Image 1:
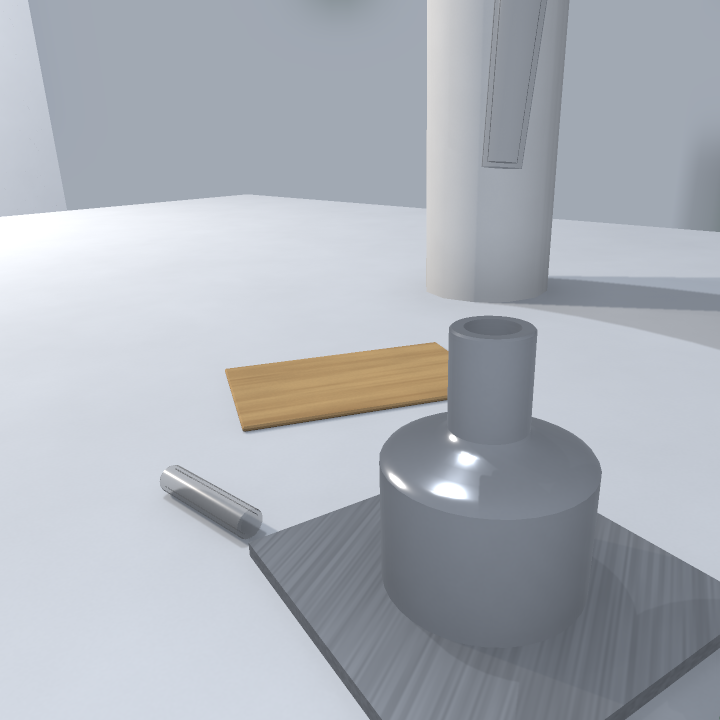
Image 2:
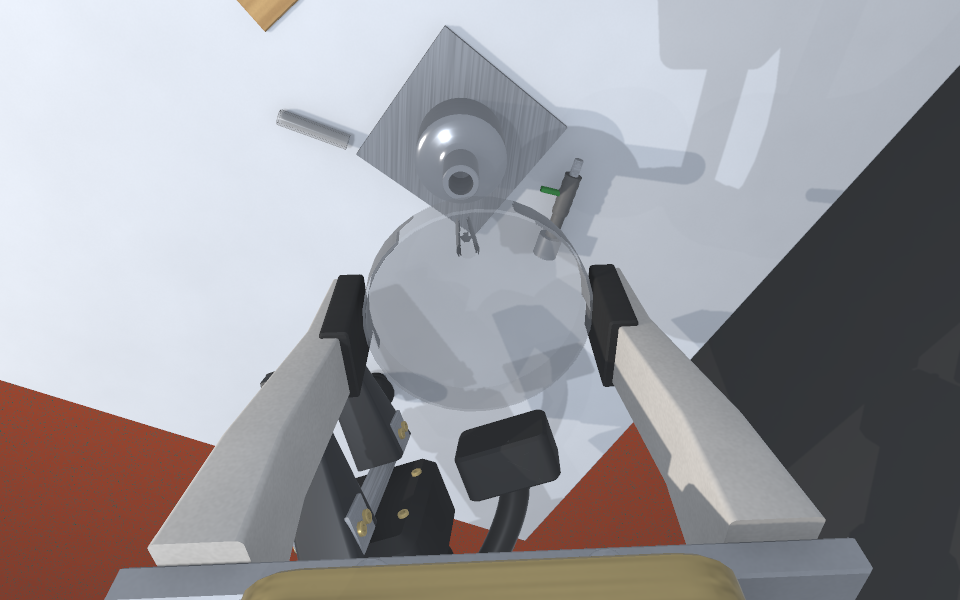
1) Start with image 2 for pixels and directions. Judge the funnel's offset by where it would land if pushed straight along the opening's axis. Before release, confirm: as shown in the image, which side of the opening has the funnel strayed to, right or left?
Right
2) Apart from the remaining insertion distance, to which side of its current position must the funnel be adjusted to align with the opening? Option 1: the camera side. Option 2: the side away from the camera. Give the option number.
1
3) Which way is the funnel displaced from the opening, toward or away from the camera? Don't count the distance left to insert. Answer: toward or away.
away
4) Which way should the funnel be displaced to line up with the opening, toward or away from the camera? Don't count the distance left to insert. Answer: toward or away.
toward
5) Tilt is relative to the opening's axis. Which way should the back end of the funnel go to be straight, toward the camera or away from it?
Away from the camera, by 6°.
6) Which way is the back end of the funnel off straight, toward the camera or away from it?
Toward the camera, by 6°.
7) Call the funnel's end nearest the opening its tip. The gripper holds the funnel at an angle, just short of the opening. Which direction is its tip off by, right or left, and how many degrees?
Left, 3 degrees
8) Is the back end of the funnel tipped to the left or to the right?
right
